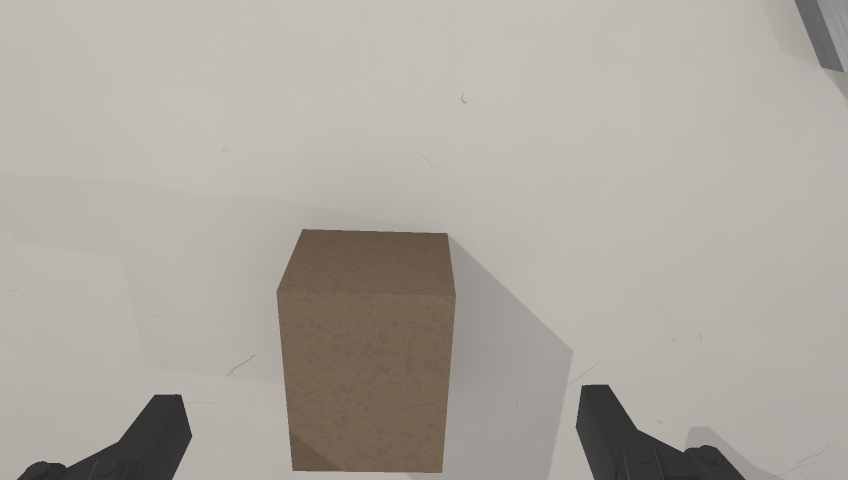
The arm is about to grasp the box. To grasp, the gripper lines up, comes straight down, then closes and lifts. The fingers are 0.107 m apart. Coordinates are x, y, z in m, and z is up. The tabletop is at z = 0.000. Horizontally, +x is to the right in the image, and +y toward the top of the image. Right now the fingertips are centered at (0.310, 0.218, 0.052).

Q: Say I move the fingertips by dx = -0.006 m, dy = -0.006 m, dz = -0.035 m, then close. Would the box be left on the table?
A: No
